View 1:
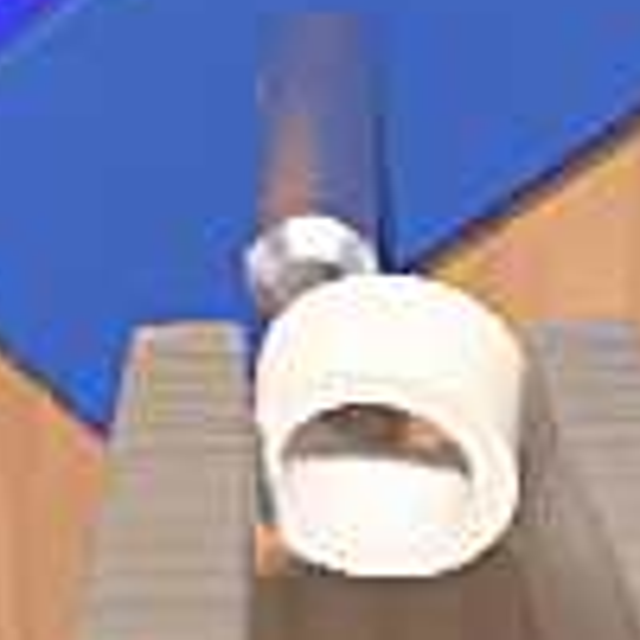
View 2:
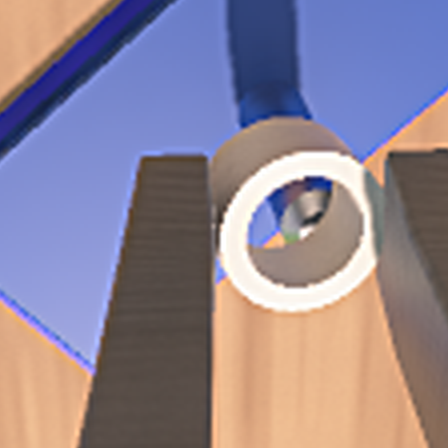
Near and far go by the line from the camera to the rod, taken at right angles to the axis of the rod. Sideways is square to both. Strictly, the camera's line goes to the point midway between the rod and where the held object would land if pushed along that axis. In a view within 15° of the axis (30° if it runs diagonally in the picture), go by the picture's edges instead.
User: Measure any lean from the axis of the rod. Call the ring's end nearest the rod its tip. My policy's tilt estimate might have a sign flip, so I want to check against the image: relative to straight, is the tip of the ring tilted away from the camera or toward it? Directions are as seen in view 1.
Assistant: The tip is tilted toward the camera.
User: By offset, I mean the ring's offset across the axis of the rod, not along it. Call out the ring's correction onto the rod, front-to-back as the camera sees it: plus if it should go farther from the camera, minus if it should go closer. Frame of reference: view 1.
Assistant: -7.0 mm
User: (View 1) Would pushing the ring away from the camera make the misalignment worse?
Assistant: Yes
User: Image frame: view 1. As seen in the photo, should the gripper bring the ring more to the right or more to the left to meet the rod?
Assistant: It should bring it more to the left.
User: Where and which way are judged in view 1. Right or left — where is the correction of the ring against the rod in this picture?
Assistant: Left
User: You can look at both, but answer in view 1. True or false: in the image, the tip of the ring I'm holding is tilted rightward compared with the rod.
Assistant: True
